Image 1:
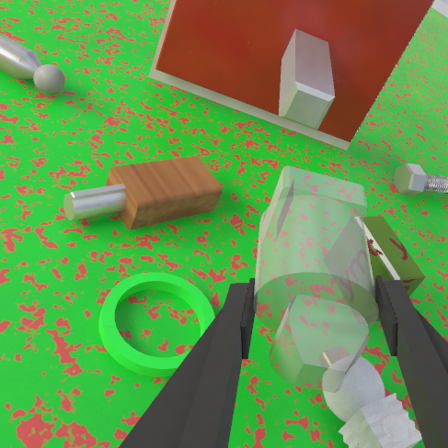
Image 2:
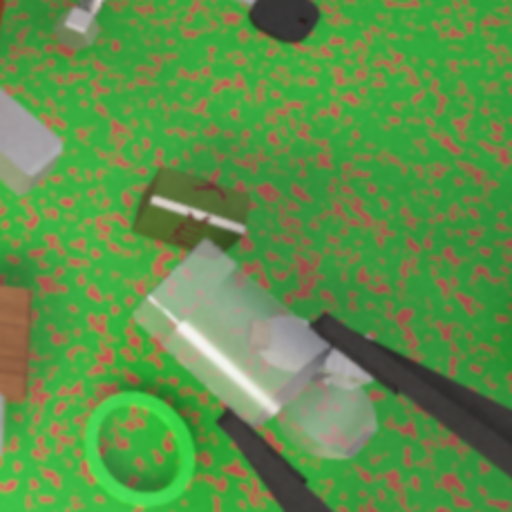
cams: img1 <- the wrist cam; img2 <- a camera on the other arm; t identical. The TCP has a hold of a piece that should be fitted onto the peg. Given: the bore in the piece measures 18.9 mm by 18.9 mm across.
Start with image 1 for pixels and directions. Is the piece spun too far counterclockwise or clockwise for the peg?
Counterclockwise

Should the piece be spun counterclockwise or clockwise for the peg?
Clockwise

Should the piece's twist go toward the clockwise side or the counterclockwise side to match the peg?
clockwise

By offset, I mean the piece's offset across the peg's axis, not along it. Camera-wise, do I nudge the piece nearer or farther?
nearer

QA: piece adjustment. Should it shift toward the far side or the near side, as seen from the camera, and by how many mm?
Near side, 9.9 mm

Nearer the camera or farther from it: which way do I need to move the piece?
Nearer the camera.

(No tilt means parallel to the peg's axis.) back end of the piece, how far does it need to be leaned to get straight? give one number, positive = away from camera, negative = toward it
+2°

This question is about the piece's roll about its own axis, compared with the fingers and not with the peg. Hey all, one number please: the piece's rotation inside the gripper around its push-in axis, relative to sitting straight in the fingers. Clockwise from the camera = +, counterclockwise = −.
18°

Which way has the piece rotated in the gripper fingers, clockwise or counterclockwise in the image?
Clockwise

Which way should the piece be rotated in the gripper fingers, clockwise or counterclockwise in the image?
Counterclockwise

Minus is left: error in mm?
0.7 mm

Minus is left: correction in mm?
-0.7 mm

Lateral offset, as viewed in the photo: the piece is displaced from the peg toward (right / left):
Right
